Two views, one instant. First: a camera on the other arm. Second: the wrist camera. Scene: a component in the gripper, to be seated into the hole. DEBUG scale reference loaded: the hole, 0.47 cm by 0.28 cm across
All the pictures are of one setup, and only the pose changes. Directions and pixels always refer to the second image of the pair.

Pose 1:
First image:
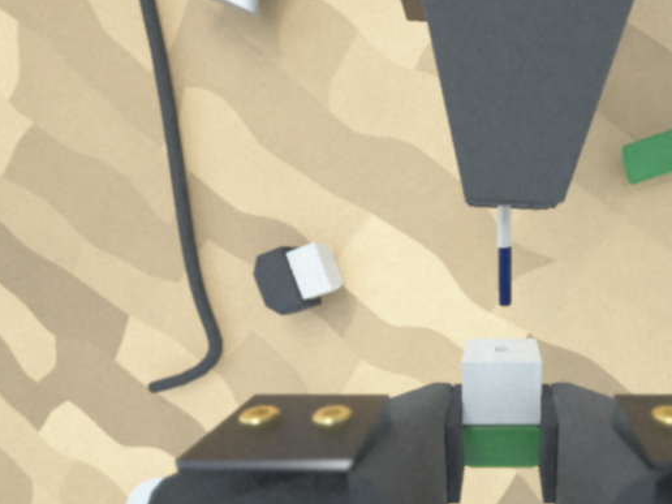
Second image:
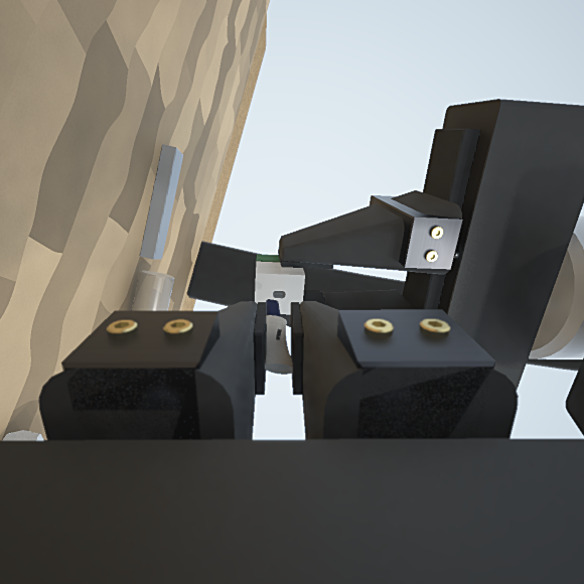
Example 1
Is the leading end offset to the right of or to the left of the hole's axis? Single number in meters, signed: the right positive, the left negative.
-0.003

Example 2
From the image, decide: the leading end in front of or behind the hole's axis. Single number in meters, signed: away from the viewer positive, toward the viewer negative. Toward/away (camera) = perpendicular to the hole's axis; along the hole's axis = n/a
-0.001

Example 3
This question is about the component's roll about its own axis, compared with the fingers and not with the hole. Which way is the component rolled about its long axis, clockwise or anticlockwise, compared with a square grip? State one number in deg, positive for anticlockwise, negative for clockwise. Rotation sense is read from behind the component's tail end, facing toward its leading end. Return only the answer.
-11

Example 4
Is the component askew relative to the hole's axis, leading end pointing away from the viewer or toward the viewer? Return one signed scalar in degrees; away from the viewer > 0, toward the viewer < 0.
-1

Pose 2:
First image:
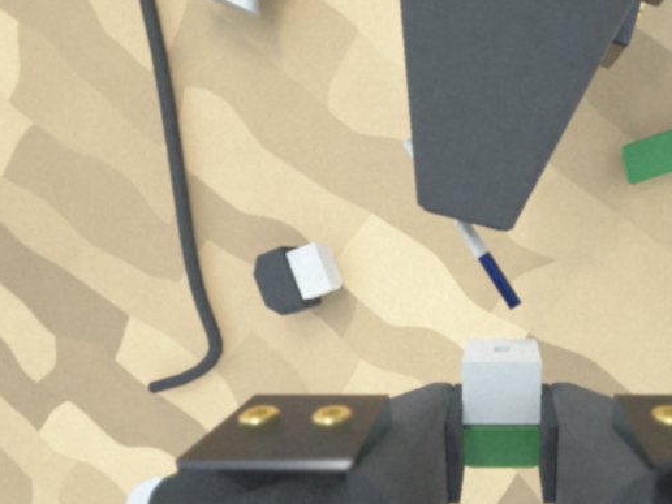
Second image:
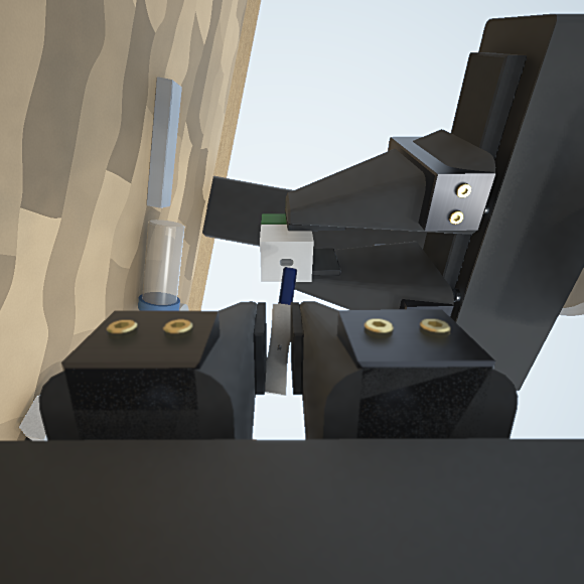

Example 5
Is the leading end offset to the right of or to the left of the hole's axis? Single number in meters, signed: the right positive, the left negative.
+0.001

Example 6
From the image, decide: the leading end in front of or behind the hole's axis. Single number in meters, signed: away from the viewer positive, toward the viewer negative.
-0.003

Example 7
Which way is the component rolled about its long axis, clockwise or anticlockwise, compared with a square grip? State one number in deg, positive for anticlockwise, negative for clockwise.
-5

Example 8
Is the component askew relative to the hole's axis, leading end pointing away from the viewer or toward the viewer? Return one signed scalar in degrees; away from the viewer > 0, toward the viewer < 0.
-33

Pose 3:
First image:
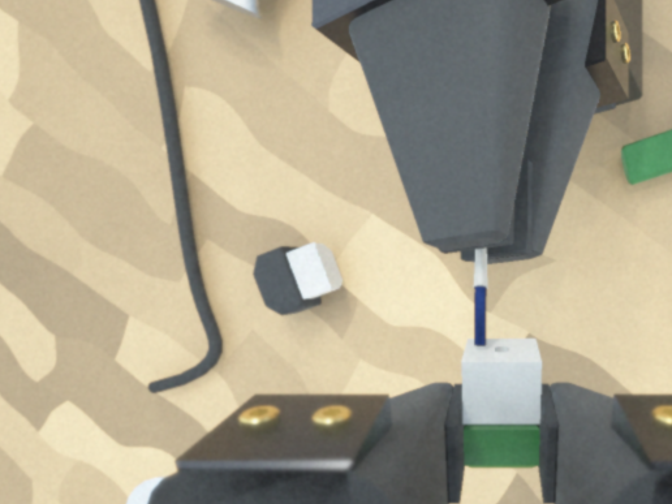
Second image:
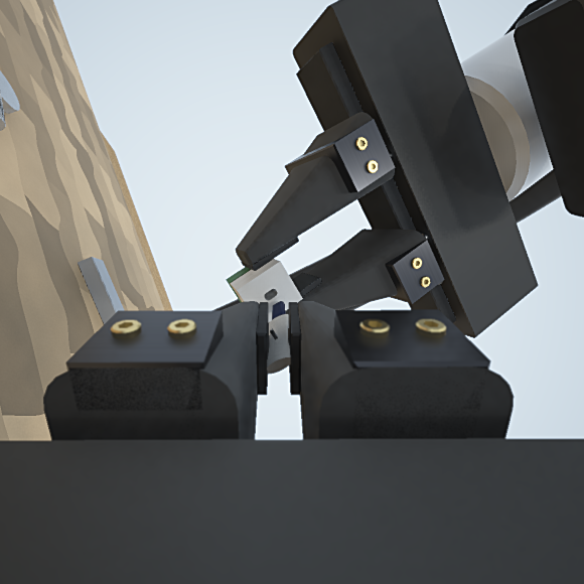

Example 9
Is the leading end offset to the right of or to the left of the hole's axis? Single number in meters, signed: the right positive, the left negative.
+0.002

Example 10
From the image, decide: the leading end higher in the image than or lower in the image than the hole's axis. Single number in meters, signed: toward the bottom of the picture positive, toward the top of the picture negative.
+0.004

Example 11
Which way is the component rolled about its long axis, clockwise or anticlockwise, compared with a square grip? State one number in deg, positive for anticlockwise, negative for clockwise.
+30

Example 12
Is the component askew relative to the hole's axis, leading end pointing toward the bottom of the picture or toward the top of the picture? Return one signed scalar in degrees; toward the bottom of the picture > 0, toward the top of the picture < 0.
-9

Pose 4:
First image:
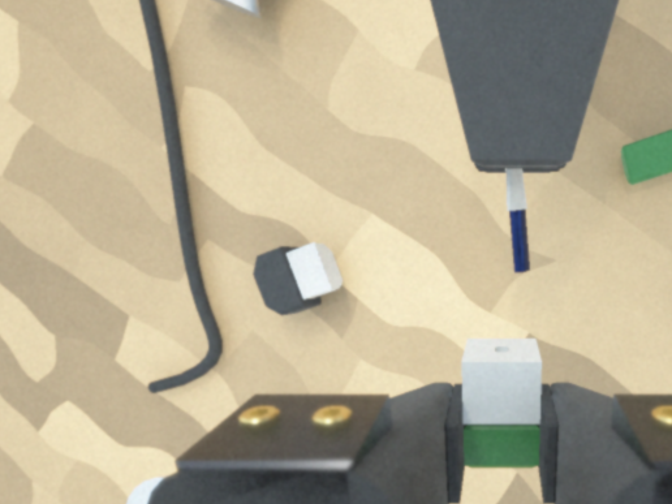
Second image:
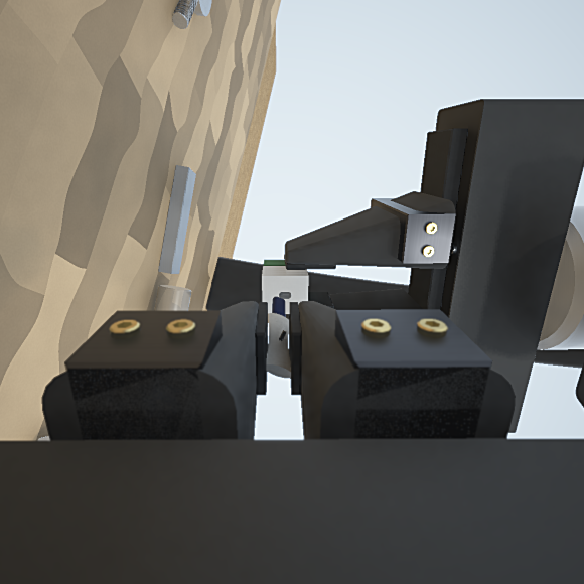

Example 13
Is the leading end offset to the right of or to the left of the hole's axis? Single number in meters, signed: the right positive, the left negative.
-0.002

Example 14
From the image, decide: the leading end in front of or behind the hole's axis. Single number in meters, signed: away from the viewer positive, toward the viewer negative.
-0.004

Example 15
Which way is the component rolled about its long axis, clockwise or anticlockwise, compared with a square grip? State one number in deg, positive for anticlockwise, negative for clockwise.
-24

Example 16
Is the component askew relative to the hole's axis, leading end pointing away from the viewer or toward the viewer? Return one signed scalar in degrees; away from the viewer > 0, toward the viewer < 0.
-5

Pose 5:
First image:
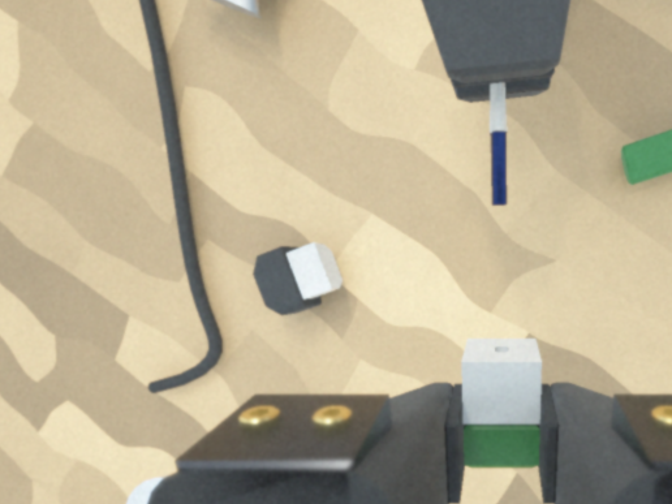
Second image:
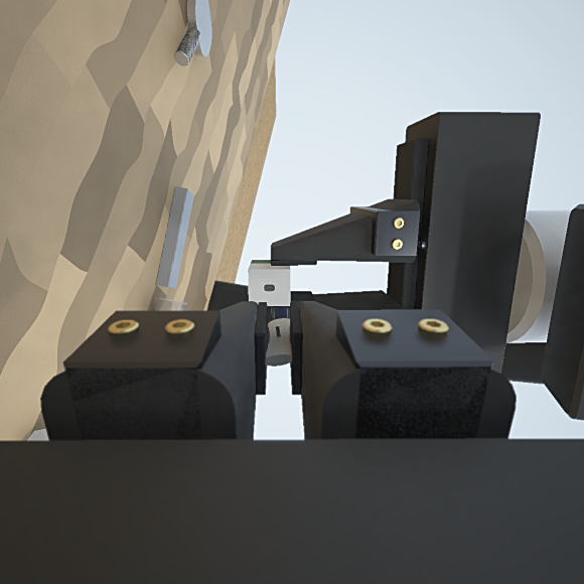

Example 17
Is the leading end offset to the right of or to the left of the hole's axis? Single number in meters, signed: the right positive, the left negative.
+0.005

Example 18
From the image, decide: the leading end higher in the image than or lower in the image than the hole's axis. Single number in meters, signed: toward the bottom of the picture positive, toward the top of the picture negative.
0.000

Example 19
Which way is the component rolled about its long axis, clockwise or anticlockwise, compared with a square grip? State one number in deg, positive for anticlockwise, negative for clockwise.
+9

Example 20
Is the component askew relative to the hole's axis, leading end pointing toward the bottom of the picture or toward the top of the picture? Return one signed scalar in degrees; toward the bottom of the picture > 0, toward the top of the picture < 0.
-1

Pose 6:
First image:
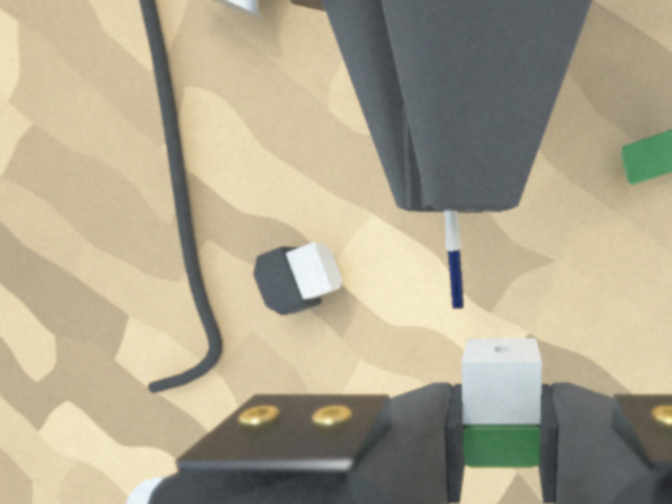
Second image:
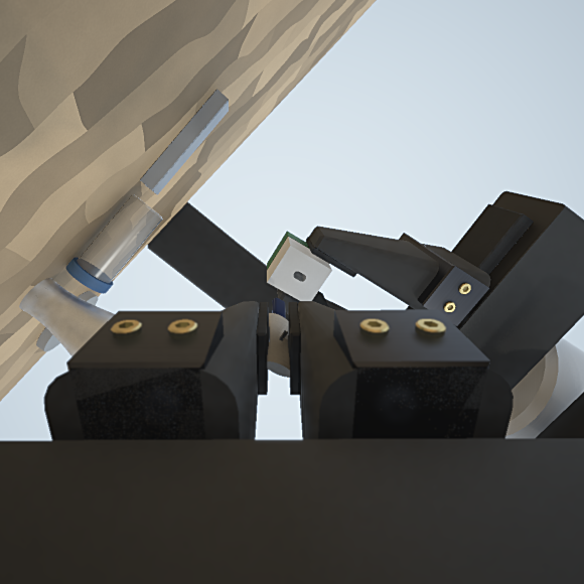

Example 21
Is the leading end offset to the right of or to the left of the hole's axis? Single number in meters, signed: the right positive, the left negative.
-0.008

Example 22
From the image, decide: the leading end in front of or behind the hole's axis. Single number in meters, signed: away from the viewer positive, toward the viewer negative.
+0.005

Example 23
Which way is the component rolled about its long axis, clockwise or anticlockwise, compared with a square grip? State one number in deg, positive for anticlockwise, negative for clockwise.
-30

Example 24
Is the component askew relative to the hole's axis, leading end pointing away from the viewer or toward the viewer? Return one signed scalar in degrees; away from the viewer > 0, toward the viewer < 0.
-2
